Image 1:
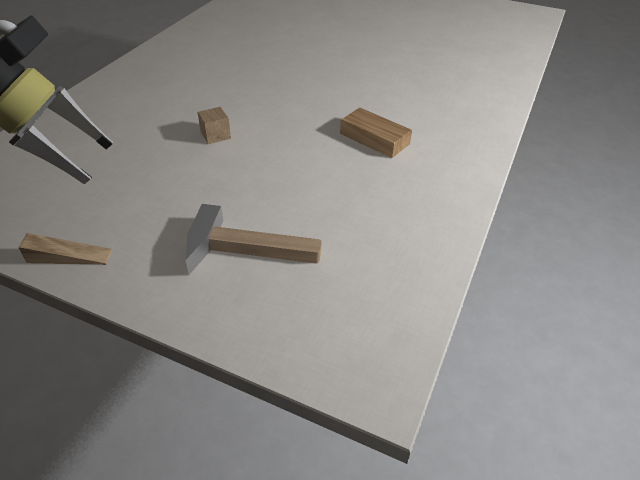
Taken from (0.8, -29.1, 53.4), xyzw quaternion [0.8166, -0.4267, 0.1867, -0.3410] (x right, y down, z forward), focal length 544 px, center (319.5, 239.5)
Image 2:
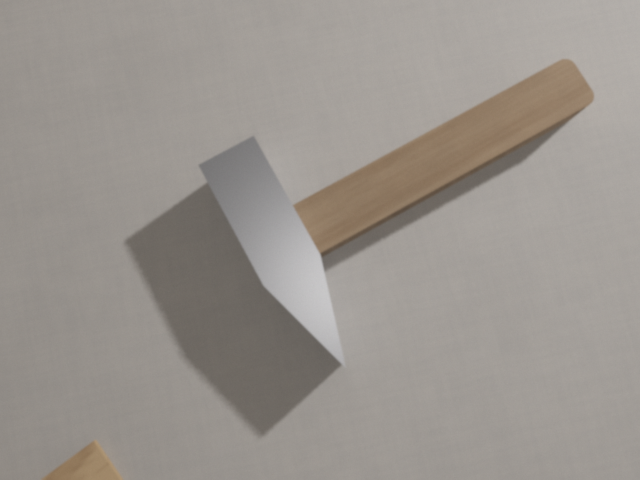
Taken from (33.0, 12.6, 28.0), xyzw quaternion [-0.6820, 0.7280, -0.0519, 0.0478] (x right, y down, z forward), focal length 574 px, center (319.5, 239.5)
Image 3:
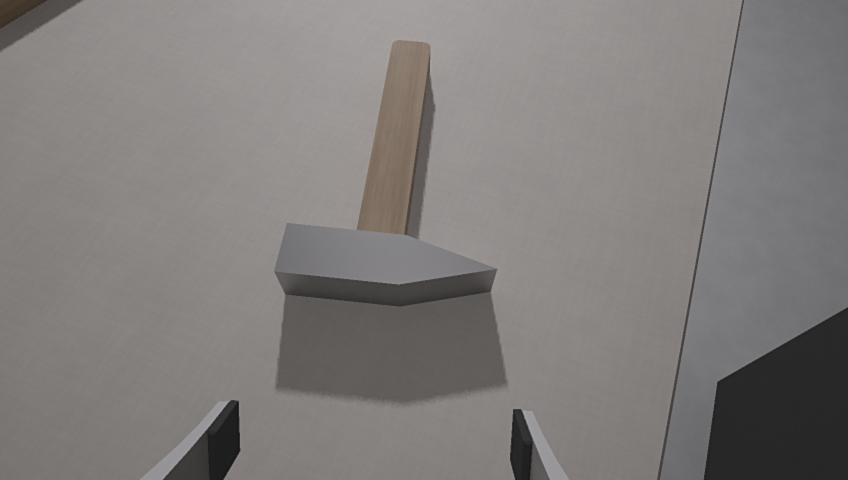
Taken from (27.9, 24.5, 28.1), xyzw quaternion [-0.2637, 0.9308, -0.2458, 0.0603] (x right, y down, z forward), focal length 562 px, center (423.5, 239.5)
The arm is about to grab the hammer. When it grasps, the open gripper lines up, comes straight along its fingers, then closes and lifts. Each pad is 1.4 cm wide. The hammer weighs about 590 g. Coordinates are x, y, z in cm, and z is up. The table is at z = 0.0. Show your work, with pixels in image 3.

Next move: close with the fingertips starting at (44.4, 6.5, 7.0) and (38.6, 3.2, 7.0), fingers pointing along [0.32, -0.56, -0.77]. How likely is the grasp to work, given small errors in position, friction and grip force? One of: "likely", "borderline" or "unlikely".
Open fingertips: (330, 41) and (454, 45)
Their height above the table: 7.0 cm
Way in: clear.
Between the pads: nothing. They close 5.8 cm short of it.
Answer: unlikely
